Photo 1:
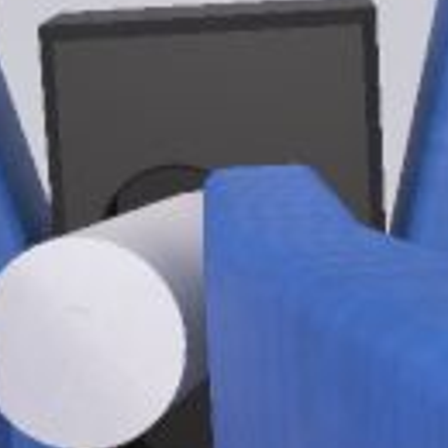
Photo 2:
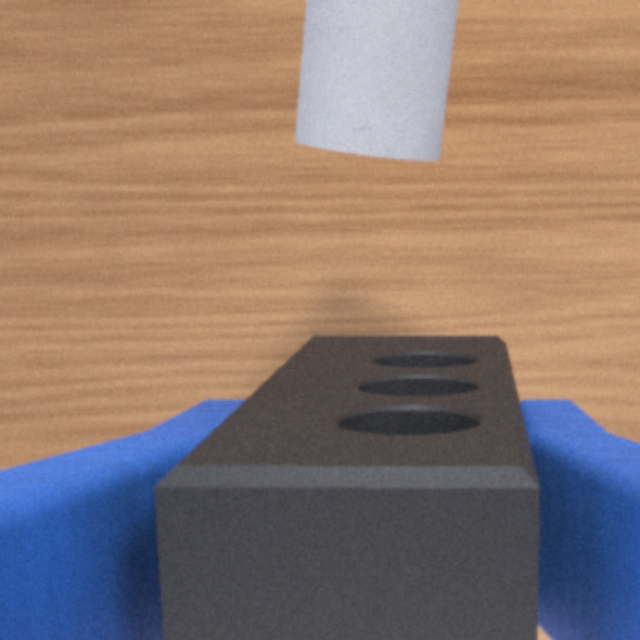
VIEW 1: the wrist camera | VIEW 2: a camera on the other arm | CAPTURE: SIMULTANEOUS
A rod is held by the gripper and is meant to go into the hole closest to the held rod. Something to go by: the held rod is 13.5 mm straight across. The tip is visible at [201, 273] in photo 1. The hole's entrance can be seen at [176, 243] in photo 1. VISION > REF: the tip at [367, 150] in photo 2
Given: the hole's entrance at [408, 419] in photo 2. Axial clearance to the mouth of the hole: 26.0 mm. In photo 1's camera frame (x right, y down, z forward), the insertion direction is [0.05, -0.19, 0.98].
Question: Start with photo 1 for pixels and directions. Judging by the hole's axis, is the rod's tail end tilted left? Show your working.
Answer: Tip at [201, 273]
30 mm back along its center line: [126, 316]
If it were straight, that would be at [184, 351]
The difference has a component of 58.4 px left
At about 14.43 px/mm, that's 58.4 / 14.43 = 4.0 mm
Its tail end leans asin(4.0 / 30) = 8° that way, so its tip points right
Answer: yes

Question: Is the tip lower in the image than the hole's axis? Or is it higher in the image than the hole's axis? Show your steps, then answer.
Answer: Tip at [201, 273], hole at [176, 243]
Gap along the axis ≈ 26.0 mm
Pushed straight in, it lands at [212, 223]
Its miss has a component of 20.0 px up in the image
Scale that way ≈ 10.41 px/mm
Offset = 20.0 / 10.41 = 1.9 mm
Answer: higher

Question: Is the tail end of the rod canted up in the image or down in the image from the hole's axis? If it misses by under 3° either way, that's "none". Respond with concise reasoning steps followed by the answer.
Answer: Tip at [201, 273]
30 mm back along its center line: [126, 316]
If it were straight, that would be at [184, 351]
The difference has a component of 32.7 px up in the image
At about 14.14 px/mm, that's 32.7 / 14.14 = 2.3 mm
Its tail end leans asin(2.3 / 30) = 4° that way, so its tip points down in the image
Answer: up
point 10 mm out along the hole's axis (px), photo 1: [170, 261]
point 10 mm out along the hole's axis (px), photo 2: [407, 319]
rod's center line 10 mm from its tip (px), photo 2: [379, 37]
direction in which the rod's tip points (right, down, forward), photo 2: [-0.13, 0.94, 0.31]
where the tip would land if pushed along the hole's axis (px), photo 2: [372, 422]

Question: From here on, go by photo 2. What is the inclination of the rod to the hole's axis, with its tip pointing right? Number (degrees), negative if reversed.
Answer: -7
